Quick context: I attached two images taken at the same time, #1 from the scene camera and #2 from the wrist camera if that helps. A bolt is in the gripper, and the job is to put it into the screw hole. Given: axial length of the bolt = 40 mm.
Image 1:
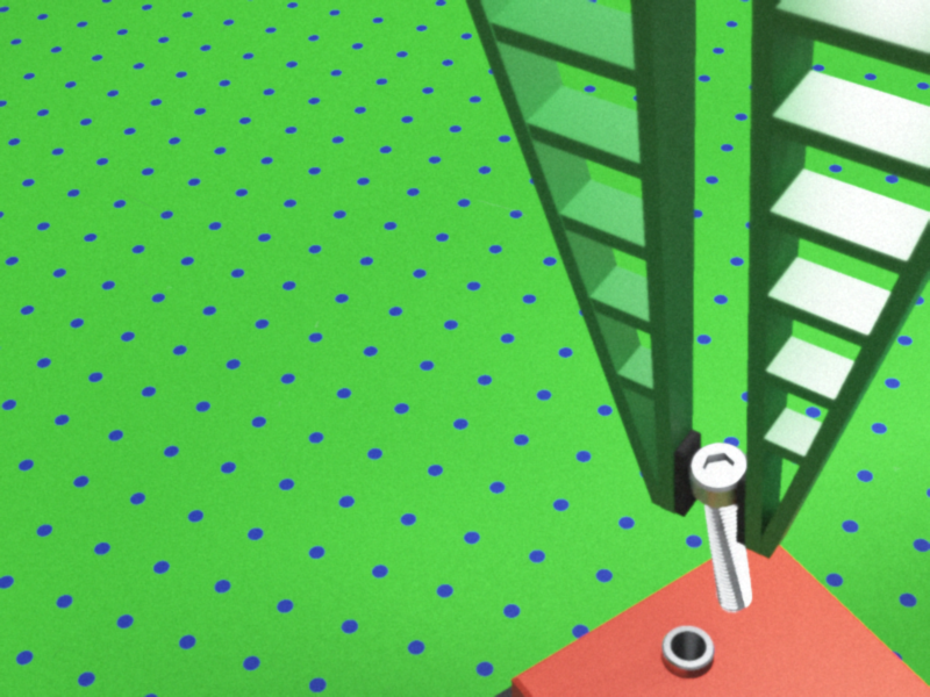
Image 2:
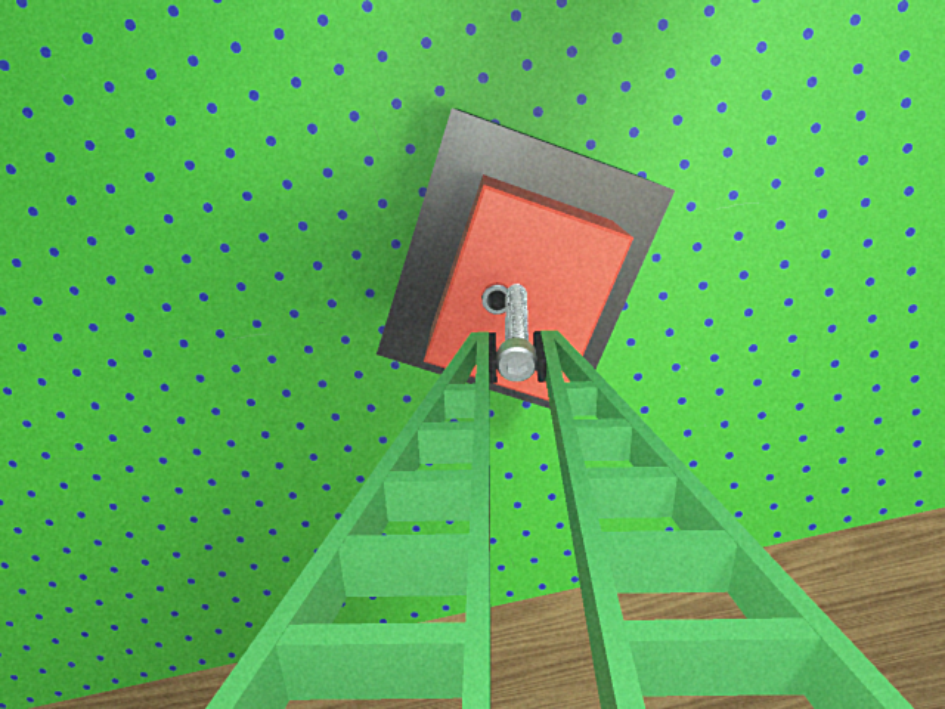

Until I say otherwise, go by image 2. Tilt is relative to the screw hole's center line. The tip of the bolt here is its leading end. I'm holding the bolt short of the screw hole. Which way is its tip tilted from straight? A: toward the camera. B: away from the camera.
A

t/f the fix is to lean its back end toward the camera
true

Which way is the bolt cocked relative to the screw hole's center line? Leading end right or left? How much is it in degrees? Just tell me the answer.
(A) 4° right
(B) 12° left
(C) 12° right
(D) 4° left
A

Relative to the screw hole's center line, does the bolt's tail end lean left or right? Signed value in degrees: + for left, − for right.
4

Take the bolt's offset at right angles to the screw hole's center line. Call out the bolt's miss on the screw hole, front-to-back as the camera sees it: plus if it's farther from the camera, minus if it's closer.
-4.9 mm
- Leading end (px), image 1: [734, 598]
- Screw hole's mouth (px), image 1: [688, 646]
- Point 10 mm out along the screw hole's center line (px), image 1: [690, 613]
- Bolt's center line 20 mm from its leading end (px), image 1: [726, 535]
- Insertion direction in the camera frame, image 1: [0.06, 0.71, 0.70]
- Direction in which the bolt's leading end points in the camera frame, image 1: [0.19, 0.64, 0.75]
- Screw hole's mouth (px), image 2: [497, 300]
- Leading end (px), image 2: [516, 292]
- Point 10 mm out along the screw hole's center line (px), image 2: [498, 310]
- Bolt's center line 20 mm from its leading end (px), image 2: [516, 325]
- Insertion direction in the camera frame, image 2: [-0.01, -0.35, 0.94]
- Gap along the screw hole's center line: 11.9 mm
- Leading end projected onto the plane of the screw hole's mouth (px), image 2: [514, 282]
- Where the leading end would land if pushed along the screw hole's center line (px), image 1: [729, 637]
